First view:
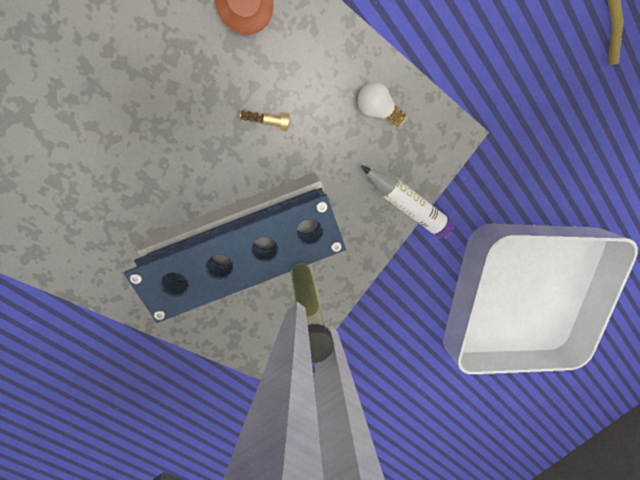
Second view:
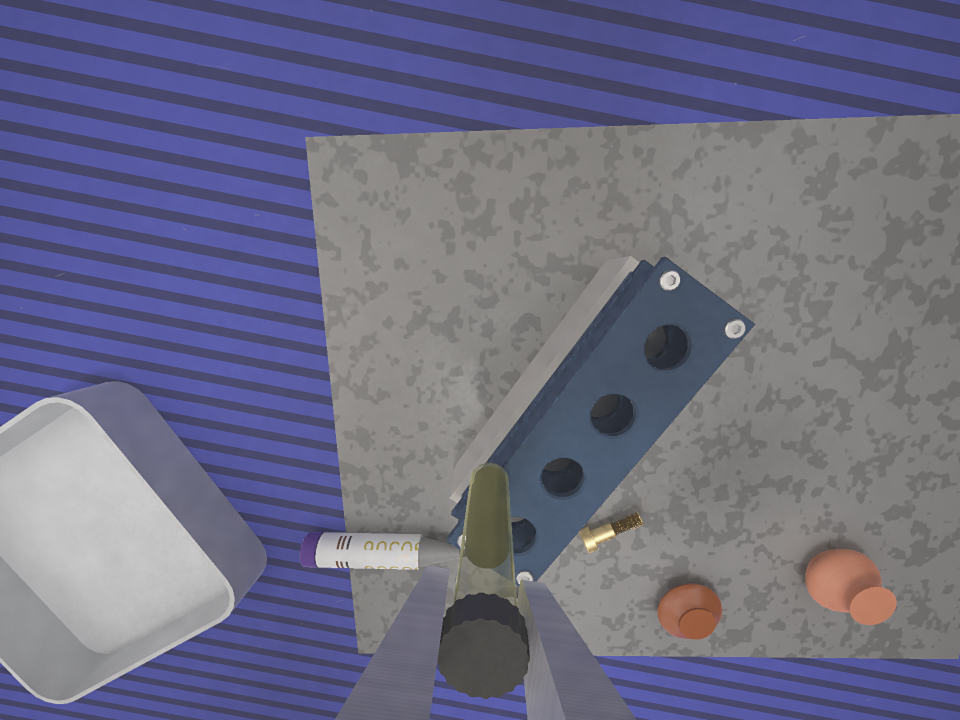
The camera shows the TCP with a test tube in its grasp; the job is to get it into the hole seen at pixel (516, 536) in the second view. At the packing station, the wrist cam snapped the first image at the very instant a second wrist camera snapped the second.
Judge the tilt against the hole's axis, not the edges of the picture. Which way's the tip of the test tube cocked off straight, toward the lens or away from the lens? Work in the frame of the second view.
Away

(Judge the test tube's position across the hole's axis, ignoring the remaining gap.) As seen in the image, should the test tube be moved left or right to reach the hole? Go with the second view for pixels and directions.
Right

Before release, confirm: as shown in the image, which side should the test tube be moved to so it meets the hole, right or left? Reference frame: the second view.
Right

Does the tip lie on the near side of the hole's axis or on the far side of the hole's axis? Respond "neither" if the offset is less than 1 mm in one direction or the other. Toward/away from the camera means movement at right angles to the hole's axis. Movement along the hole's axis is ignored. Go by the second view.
Near side

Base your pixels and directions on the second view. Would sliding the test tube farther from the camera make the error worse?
No

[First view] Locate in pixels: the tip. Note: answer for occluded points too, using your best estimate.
(301, 272)

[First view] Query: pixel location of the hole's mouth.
(309, 232)

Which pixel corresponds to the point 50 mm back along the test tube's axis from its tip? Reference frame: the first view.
(309, 319)

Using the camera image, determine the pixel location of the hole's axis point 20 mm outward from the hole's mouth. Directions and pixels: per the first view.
(314, 244)

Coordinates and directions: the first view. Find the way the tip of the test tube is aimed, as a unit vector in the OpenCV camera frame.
[-0.14, -0.39, 0.91]

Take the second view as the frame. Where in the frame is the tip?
(489, 479)

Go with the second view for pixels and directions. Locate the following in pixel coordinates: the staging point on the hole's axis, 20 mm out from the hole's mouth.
(520, 575)

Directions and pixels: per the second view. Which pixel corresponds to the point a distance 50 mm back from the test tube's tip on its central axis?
(485, 577)

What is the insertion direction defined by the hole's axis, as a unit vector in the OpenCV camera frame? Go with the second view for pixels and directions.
[0.03, -0.20, 0.98]

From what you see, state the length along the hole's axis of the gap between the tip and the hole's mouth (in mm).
1.5 mm

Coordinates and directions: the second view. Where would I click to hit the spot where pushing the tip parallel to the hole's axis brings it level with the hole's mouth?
(489, 477)

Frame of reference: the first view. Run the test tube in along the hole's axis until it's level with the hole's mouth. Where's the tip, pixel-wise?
(301, 270)
